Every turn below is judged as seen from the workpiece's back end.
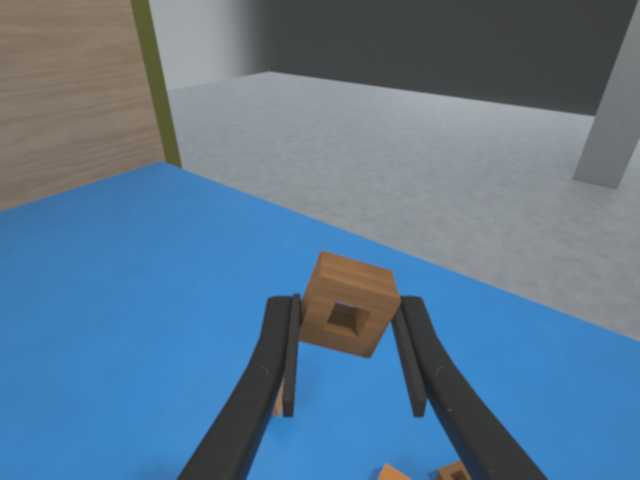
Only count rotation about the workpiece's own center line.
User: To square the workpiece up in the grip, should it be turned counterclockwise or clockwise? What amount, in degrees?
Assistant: Counterclockwise, 18.6 degrees
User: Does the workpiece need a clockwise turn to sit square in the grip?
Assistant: No
